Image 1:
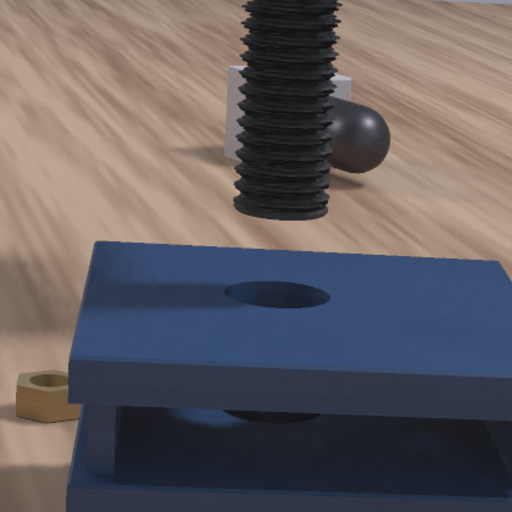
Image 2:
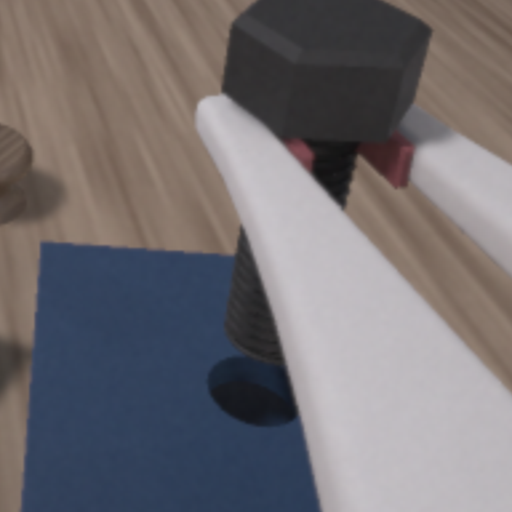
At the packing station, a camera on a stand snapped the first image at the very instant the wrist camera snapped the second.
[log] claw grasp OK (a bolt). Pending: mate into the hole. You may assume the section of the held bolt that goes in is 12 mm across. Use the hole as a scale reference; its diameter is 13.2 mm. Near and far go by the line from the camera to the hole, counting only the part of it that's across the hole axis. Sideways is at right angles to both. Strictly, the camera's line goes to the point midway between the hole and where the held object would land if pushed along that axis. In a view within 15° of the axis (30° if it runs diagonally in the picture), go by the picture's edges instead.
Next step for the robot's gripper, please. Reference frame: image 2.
It's lined up and straight, so push it straight in.
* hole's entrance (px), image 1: x=277, y=294
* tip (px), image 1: x=280, y=210
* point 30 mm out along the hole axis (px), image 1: x=291, y=49
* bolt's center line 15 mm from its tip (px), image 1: x=287, y=87
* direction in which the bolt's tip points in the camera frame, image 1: [-0.08, 0.94, 0.32]
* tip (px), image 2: x=267, y=334
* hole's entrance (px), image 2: x=254, y=389
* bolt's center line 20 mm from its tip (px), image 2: x=290, y=219
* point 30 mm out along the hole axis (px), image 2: x=288, y=223
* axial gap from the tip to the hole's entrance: 10.5 mm
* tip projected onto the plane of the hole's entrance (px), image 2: x=256, y=388
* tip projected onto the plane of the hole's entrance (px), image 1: x=276, y=294
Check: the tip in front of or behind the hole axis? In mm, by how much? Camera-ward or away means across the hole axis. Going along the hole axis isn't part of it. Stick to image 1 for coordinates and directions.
0.2 mm in front
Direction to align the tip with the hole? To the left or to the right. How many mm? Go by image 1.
0.2 mm right
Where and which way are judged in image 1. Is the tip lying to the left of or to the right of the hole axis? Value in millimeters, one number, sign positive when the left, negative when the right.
+0.2
